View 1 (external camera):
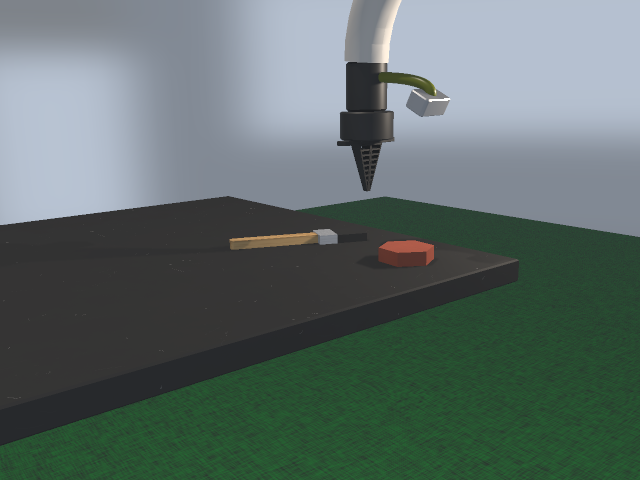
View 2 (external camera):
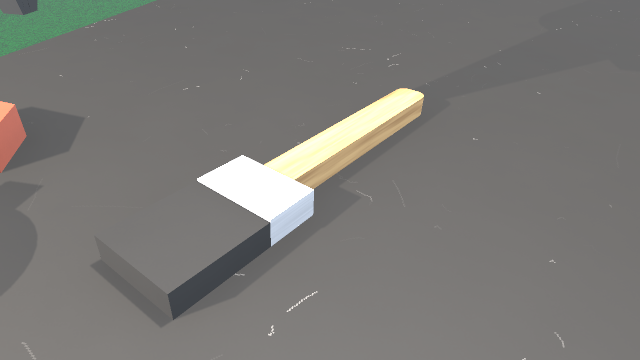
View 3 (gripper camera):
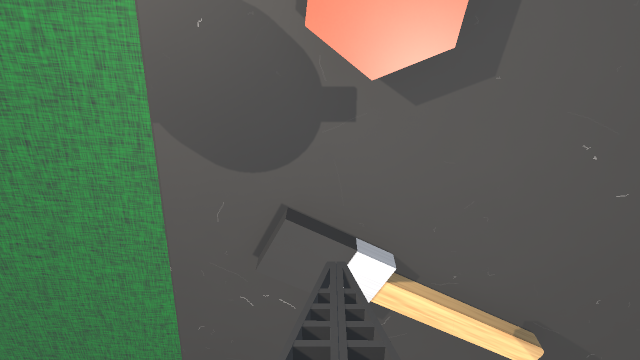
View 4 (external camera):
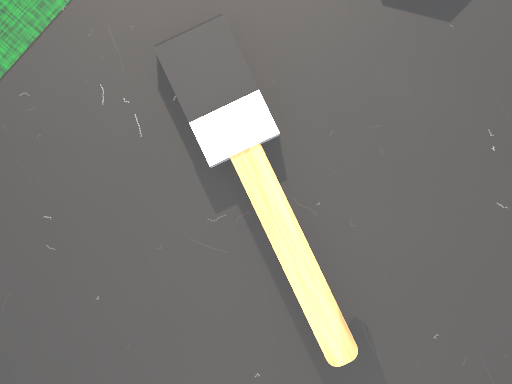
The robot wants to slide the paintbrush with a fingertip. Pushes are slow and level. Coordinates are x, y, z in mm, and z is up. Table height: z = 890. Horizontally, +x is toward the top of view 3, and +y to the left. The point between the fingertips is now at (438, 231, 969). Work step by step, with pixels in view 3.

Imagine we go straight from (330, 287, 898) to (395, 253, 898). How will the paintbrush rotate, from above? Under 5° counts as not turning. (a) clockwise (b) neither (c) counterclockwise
Center of mass: (387, 289)
Path: (244, 322) to (293, 243)
Looking along the push, its line passes 68 mm left of the center of mass.
Pushing on the left turns it clockwise.
Answer: a
